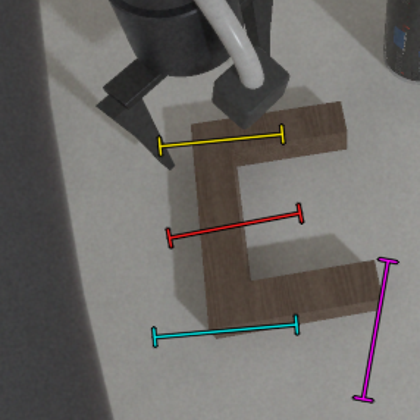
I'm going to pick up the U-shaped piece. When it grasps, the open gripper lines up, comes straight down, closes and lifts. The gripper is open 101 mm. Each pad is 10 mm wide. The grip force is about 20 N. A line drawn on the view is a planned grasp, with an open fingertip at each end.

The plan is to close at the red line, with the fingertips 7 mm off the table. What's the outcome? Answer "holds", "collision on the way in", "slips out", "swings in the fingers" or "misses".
holds
